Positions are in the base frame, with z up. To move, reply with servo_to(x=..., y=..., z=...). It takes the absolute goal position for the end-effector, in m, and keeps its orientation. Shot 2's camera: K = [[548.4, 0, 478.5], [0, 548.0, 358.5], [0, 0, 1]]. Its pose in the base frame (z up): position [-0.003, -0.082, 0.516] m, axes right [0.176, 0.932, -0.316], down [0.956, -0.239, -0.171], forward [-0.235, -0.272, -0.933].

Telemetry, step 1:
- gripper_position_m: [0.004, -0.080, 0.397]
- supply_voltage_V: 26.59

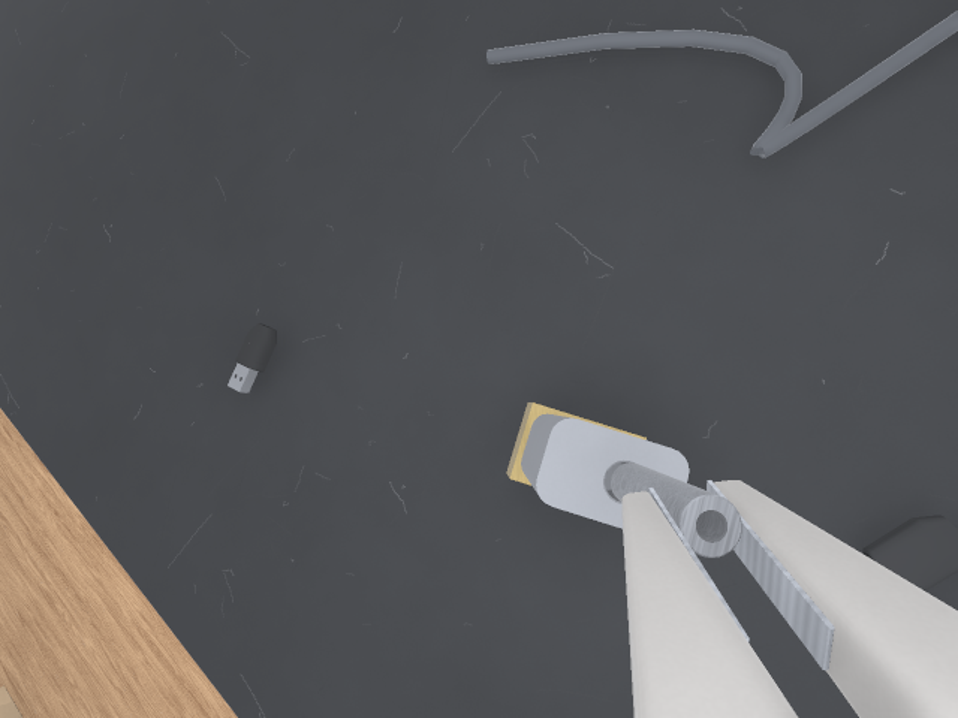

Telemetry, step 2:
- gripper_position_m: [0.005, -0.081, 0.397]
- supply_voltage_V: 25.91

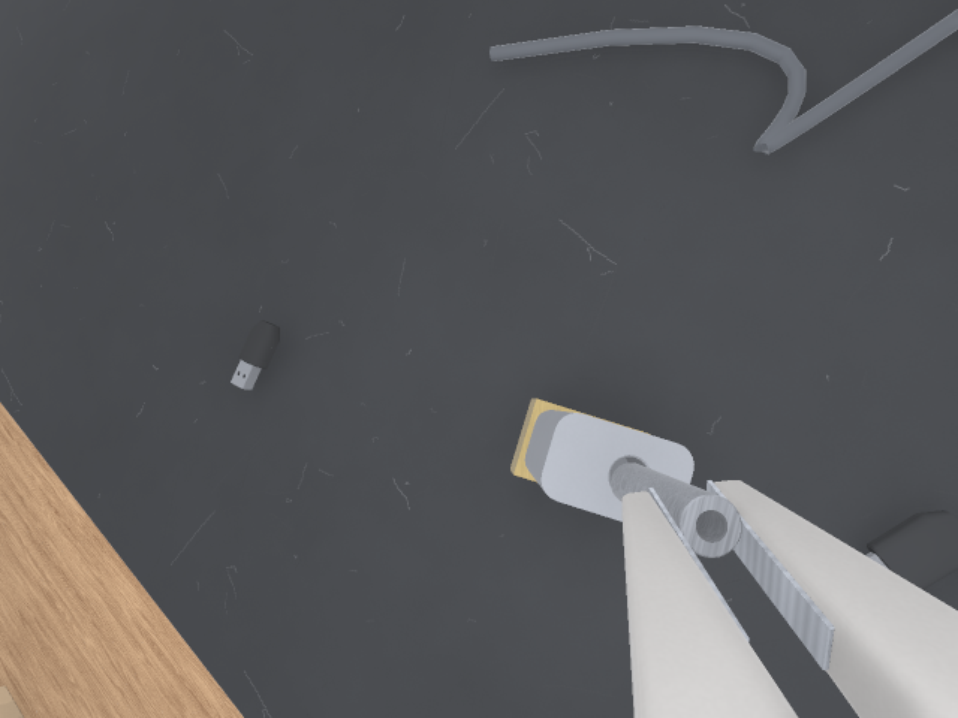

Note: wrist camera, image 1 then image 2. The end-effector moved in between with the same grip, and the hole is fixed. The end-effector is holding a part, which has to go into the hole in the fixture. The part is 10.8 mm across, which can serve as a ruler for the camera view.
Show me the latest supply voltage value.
25.91 V
